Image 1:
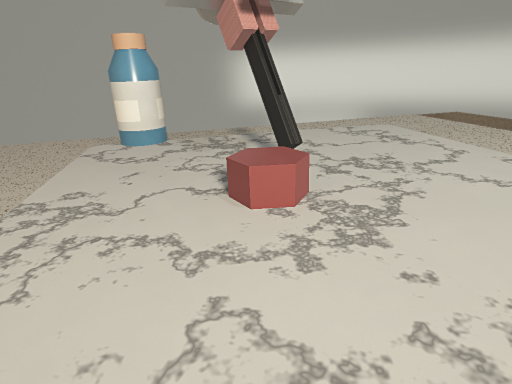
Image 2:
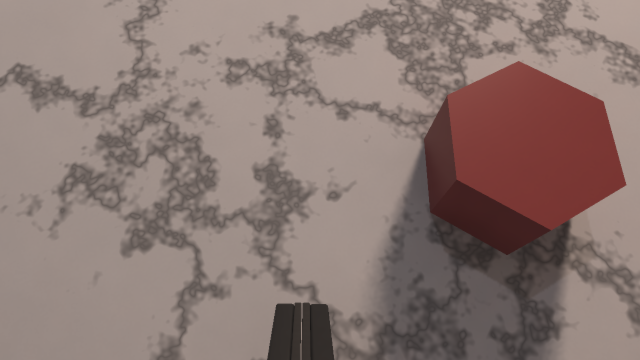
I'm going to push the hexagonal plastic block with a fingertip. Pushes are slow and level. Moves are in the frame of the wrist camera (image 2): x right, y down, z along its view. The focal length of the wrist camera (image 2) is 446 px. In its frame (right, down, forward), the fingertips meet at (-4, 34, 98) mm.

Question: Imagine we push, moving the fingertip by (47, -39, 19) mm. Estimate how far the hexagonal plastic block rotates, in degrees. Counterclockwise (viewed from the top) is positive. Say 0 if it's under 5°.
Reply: -18
